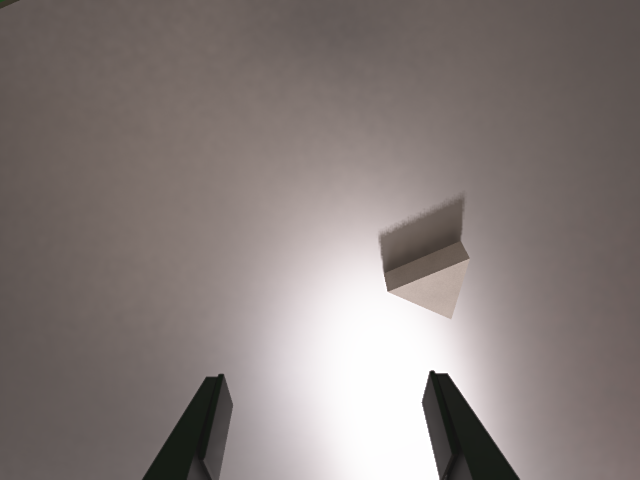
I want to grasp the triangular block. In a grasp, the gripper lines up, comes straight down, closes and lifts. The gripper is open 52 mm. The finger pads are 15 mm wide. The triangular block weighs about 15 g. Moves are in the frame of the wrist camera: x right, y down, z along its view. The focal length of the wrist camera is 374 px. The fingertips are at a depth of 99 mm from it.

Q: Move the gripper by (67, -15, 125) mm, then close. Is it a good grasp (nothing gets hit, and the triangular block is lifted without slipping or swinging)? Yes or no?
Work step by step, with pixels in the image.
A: Open fingertips: (391, 281) and (477, 280)
Their height above the table: 6 mm
Way in: a finger hits the triangular block at (391, 293).
Answer: No
